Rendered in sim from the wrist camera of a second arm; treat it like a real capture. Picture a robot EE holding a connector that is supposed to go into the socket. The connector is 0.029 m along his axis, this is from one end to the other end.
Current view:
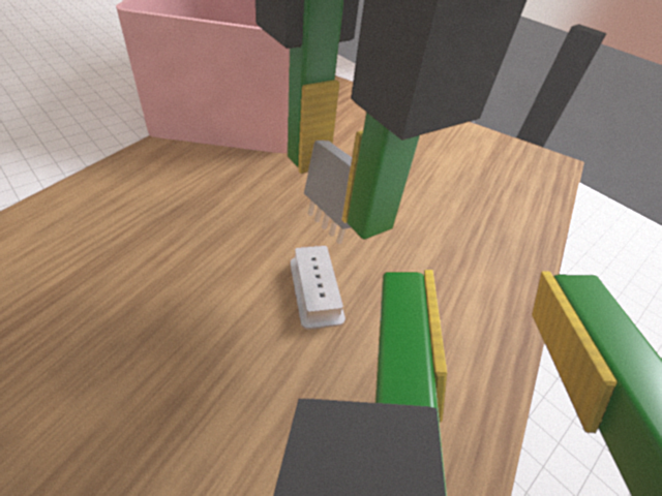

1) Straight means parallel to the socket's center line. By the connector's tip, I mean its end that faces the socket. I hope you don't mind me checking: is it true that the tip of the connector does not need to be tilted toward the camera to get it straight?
Yes
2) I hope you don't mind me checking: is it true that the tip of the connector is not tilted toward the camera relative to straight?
No
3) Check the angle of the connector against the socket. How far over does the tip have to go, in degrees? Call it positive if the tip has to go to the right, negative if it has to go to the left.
+6°
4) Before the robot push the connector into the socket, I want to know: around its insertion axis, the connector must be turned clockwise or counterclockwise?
Clockwise
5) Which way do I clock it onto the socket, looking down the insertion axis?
Clockwise
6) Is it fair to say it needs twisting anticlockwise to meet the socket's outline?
No
